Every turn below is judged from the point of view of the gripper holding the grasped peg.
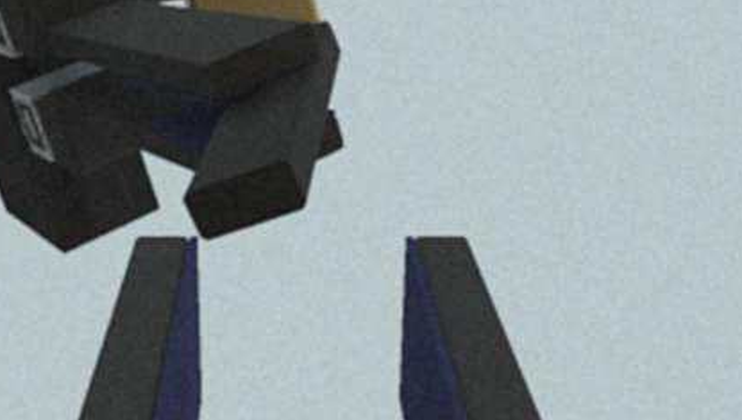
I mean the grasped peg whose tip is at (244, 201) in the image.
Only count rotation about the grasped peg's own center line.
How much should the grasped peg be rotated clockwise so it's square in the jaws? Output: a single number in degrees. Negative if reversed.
-7
